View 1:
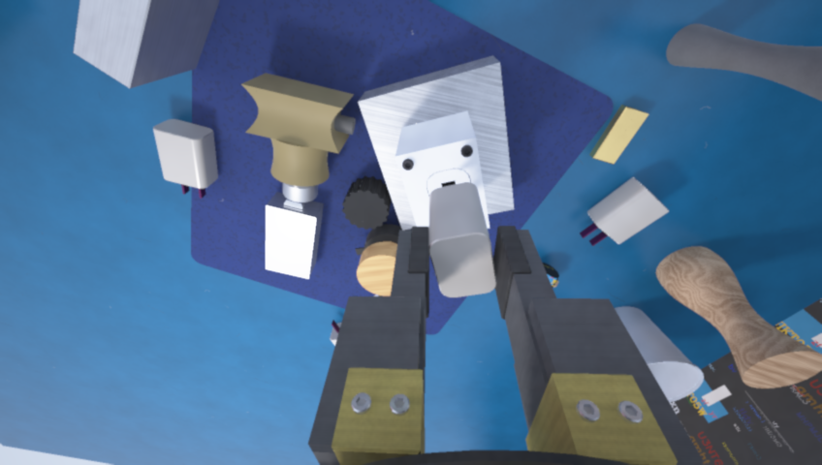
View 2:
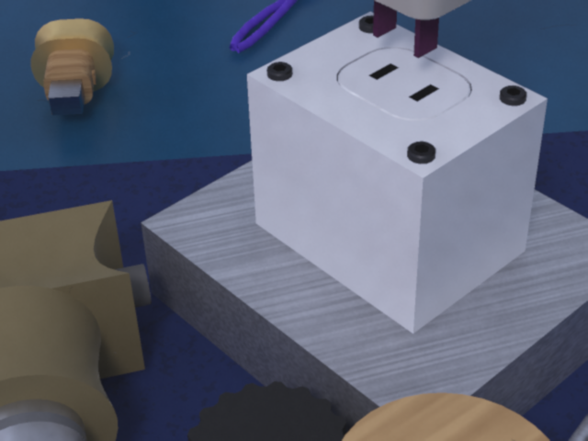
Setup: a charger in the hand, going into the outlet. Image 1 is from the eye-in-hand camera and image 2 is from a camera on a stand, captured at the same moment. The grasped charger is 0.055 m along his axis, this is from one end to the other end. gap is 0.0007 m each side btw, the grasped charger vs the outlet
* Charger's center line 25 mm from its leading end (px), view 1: (458, 224)
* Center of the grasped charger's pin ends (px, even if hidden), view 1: (455, 197)
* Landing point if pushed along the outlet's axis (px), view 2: (403, 73)
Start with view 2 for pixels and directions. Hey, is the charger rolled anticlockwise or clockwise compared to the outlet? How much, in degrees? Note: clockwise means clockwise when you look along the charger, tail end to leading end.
0 degrees
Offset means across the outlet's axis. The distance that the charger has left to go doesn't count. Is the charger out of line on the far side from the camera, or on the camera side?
On the far side from the camera, 3 mm.
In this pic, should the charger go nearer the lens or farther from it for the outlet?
Nearer
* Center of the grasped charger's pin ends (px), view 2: (404, 43)
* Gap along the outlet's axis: 0.8 cm
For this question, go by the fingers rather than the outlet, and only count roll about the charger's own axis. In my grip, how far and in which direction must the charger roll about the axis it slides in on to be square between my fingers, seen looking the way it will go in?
13° clockwise
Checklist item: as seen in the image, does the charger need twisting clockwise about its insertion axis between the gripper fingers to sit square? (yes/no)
Yes
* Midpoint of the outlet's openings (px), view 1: (450, 194)
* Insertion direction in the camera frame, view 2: [0.02, 0.76, 0.64]
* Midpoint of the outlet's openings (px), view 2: (403, 82)
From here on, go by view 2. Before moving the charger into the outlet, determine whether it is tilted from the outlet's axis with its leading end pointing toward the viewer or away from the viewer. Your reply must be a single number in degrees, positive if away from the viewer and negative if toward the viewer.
0
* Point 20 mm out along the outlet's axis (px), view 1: (452, 213)
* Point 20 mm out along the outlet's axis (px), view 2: (407, 5)
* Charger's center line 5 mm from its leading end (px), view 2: (405, 23)
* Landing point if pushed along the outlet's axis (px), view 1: (454, 189)
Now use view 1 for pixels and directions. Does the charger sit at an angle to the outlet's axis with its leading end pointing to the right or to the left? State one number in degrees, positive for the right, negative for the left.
0
